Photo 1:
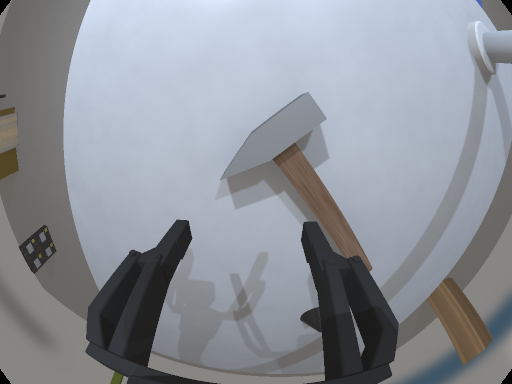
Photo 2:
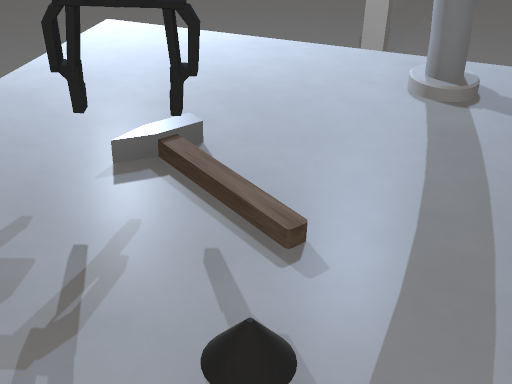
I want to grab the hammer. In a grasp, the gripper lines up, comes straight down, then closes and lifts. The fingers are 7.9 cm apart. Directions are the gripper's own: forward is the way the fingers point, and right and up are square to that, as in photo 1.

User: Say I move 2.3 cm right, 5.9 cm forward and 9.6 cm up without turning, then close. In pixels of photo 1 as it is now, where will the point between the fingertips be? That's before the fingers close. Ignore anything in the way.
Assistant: (276, 90)

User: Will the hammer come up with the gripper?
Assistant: No
